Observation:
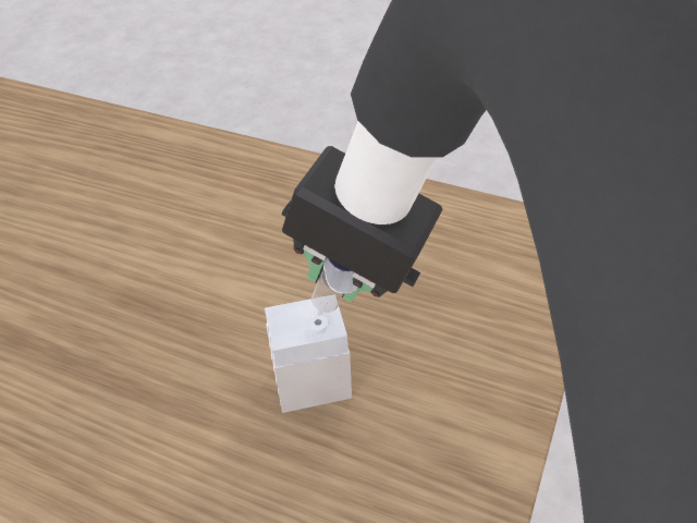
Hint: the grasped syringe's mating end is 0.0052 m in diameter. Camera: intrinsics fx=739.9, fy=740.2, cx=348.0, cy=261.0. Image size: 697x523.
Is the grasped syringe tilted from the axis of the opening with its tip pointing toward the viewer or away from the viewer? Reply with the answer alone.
Away
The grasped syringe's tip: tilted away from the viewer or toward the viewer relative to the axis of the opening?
Away
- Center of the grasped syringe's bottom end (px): (319, 313)
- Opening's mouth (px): (318, 322)
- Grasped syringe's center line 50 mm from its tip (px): (334, 278)
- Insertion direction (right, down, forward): [0.03, 0.70, 0.72]
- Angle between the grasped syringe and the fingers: 0.0°
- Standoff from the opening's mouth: 10.2 mm
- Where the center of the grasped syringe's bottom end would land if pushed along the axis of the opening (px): (320, 321)
